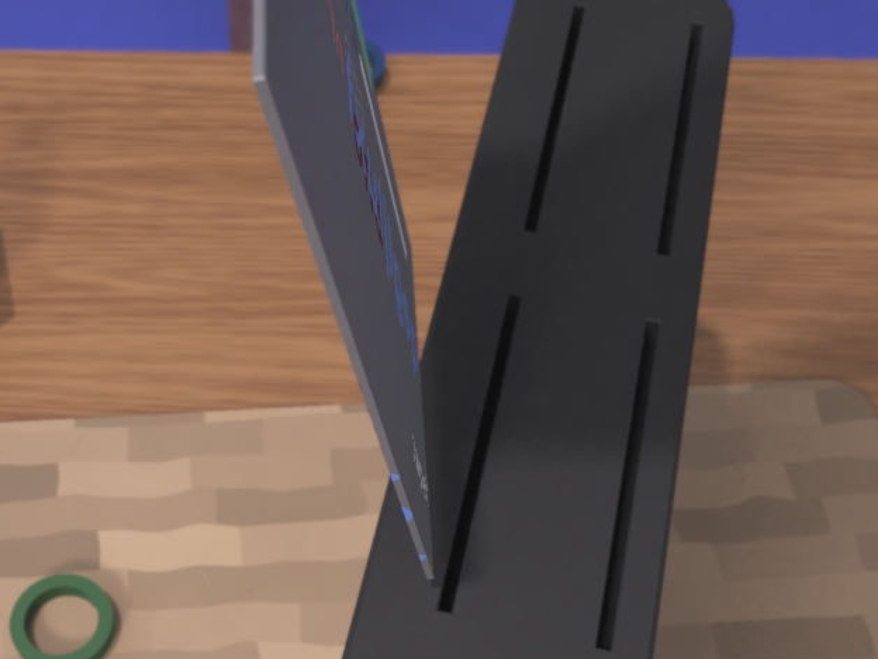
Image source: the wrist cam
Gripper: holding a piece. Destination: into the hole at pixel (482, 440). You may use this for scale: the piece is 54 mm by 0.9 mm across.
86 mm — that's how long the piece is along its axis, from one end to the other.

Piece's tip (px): (418, 403)
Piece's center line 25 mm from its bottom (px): (390, 297)
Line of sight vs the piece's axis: 32°
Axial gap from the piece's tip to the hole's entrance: 4 mm
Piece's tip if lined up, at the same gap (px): (487, 423)
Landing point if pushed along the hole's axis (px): (416, 420)
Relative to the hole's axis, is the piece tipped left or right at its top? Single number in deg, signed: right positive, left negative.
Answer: -12
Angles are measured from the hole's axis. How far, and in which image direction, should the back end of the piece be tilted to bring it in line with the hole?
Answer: 12° to the right
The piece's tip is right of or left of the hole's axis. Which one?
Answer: Left
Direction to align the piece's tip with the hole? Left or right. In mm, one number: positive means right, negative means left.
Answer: 10
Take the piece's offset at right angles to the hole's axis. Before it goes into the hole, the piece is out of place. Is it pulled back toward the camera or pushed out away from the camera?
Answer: Pushed out
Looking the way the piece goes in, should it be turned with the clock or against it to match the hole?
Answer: With it
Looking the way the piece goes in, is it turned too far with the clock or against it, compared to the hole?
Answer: Against it
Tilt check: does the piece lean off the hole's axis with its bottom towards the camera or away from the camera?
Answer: Away
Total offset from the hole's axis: 10 mm
